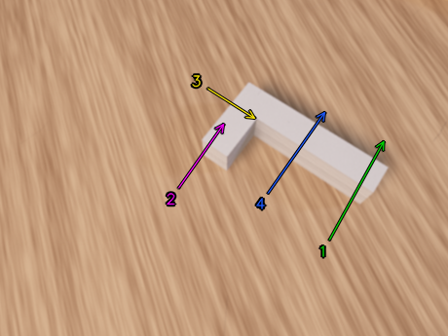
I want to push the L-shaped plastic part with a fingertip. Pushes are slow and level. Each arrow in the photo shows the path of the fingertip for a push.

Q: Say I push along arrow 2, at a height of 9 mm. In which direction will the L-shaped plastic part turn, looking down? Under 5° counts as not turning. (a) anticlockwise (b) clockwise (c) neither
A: b
